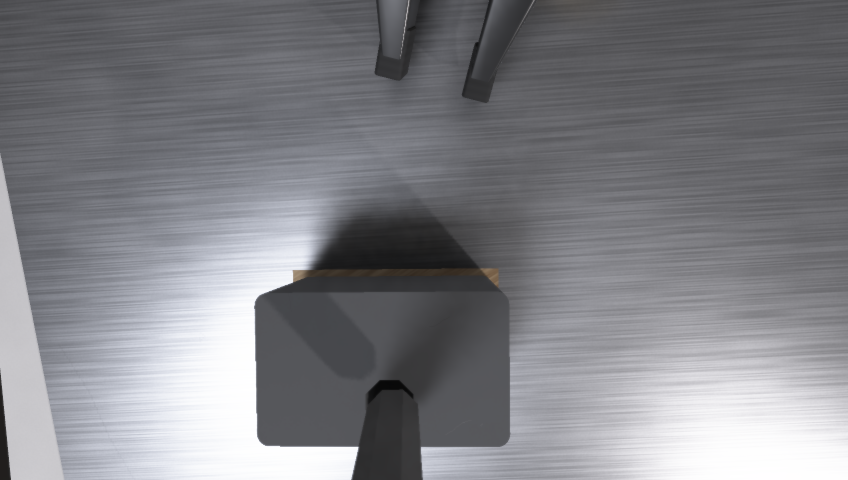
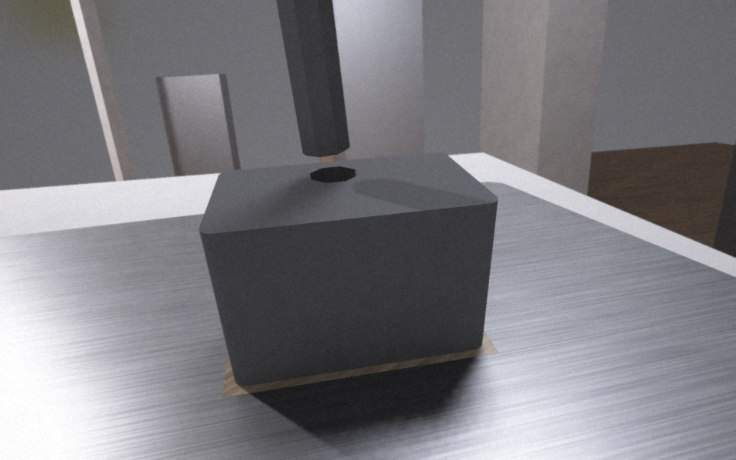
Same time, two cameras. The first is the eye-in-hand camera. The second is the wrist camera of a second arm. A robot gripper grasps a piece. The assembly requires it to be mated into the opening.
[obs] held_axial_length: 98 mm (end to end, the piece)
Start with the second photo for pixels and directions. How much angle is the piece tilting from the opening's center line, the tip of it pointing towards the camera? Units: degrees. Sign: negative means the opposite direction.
0
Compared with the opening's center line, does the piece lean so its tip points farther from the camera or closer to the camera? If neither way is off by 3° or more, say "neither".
neither
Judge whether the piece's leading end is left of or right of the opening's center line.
left
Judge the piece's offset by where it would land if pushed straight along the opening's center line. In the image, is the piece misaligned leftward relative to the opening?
Yes
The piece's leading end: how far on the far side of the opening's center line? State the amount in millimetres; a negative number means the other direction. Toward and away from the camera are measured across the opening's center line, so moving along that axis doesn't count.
-0.2
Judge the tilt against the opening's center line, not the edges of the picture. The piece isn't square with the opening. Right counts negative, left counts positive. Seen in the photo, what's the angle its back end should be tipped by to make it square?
-4°
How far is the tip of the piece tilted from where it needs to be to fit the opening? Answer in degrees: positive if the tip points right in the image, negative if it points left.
+4°
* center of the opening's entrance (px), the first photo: [389, 403]
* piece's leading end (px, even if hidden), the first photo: [393, 413]
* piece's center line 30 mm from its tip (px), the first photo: [389, 460]
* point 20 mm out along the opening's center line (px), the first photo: [382, 429]
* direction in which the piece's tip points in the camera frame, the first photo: [-0.04, -0.02, 1.00]
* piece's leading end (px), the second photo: [325, 150]
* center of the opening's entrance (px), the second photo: [333, 174]
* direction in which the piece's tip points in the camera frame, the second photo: [0.10, 0.88, 0.47]
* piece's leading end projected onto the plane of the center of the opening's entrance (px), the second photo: [327, 174]
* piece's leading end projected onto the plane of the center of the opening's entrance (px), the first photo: [395, 403]
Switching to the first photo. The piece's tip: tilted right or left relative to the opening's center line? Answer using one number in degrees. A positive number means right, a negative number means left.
-4
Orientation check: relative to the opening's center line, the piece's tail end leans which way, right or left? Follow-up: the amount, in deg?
right, 4°
